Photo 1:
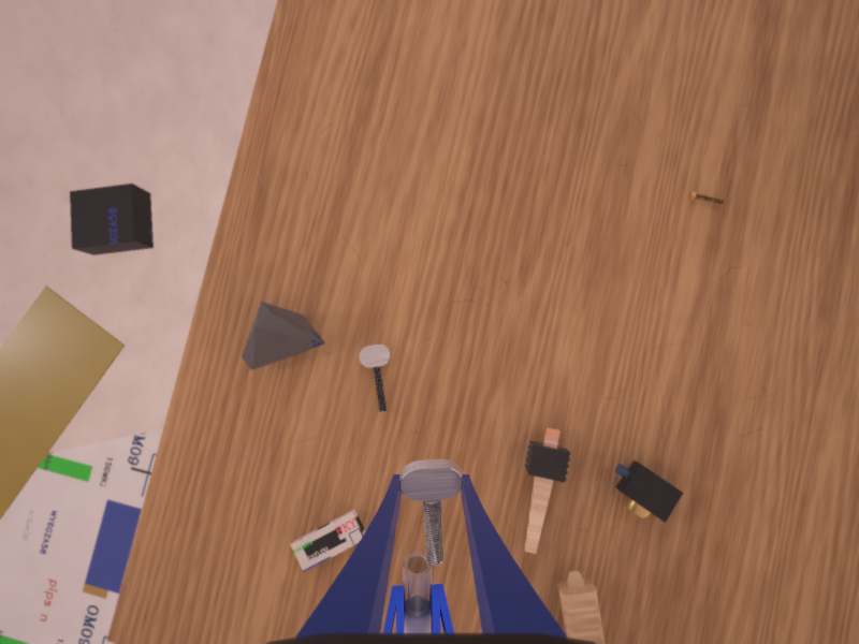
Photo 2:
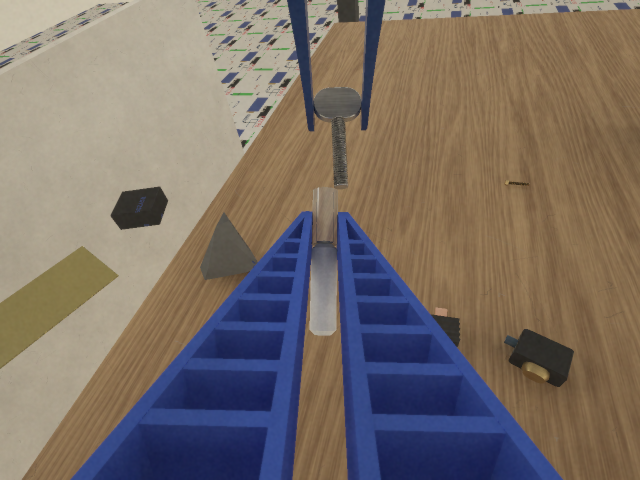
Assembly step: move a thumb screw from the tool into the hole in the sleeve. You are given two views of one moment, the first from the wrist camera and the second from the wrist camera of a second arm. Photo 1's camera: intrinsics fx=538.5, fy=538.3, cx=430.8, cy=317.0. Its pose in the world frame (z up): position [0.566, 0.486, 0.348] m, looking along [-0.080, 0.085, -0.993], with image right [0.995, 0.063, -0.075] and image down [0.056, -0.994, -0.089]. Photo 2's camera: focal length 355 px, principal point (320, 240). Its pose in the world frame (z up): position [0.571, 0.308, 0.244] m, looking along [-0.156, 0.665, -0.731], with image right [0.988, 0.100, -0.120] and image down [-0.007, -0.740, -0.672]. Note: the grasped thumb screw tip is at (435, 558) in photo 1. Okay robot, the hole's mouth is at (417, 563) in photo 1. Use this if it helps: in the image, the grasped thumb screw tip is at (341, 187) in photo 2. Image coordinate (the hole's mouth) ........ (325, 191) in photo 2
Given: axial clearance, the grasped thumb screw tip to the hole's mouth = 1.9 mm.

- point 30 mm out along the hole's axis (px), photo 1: (417, 501)
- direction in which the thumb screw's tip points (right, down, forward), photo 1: [0.04, 0.89, 0.46]
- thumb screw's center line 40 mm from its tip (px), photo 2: (337, 96)
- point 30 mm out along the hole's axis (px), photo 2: (326, 121)
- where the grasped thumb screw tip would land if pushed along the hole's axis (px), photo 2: (341, 191)
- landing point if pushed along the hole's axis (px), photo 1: (435, 561)
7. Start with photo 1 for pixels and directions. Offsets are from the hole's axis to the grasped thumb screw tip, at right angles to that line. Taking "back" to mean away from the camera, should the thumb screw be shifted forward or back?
forward
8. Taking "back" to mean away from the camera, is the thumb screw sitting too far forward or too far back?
too far back
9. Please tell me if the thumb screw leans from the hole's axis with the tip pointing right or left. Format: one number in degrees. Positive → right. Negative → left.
+3
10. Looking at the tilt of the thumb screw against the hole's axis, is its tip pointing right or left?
right
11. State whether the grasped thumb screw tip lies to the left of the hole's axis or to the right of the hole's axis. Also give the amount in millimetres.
right, 6 mm
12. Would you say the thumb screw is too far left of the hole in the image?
No
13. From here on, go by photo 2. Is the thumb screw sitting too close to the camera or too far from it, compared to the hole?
Too far
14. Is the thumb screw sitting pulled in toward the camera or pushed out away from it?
Pushed out away from the camera, 1 mm.
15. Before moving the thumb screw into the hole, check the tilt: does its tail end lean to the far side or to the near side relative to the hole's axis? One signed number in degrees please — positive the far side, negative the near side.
0
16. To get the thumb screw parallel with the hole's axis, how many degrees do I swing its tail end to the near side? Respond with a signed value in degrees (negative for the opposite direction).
0
